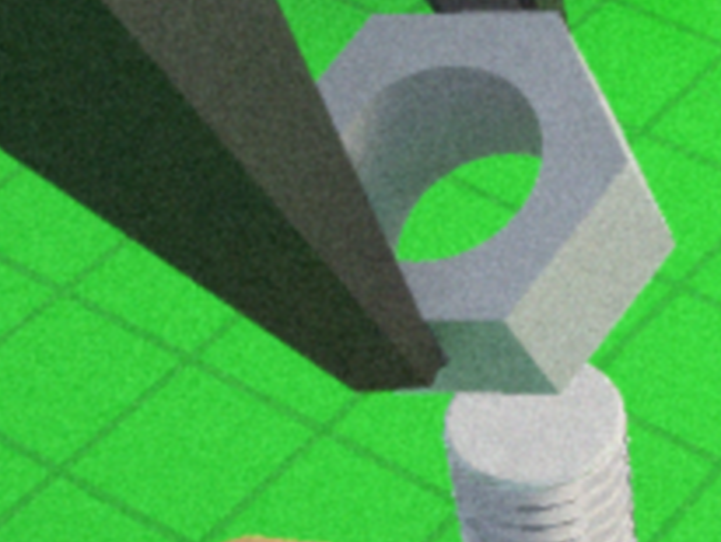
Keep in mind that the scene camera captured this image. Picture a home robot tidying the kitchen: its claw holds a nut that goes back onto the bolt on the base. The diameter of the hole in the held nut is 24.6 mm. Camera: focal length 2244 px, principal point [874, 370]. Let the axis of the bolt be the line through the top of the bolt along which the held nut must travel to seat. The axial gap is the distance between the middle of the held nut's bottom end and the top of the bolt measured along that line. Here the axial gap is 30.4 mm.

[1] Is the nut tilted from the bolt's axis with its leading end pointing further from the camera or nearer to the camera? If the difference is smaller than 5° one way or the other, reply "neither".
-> further
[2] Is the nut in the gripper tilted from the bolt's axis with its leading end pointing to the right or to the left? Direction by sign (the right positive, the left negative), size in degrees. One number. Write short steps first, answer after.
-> Leading end at [495, 245]
20 mm back along its center line: [437, 163]
If it were straight, that would be at [477, 116]
The difference has a component of 45.9 px to the left
At about 9.13 px/mm, that's 45.9 / 9.13 = 5.0 mm
Its tail end leans asin(5.0 / 20) = 14° that way, so its leading end points to the right
Answer: 14
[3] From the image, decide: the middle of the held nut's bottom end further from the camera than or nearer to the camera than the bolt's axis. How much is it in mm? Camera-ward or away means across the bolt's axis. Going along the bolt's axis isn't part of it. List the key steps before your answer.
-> Leading end at [495, 245], bolt at [533, 416]
Gap along the axis ≈ 30.4 mm
Pushed straight on, it lands at [519, 416]
Its miss has a component of 2.2 px further from the camera
Scale that way ≈ 5.77 px/mm
Offset = 2.2 / 5.77 = 0.4 mm
Answer: 0.4 mm further
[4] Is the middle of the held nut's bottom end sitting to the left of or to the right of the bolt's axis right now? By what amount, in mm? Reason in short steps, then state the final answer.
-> Leading end at [495, 245], bolt at [533, 416]
Gap along the axis ≈ 30.4 mm
Pushed straight on, it lands at [519, 416]
Its miss has a component of 13.6 px to the left
Scale that way ≈ 7.89 px/mm
Offset = 13.6 / 7.89 = 1.7 mm
Answer: 1.7 mm left
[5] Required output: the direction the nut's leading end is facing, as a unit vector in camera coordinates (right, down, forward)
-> [0.17, 0.40, 0.90]
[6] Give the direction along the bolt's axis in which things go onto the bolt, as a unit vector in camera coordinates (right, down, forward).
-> [-0.02, 0.68, 0.73]
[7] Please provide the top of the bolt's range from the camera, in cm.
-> 29.1 cm
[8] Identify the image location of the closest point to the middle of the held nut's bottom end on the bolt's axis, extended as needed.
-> [510, 245]
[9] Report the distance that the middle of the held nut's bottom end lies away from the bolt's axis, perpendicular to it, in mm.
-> 1.8
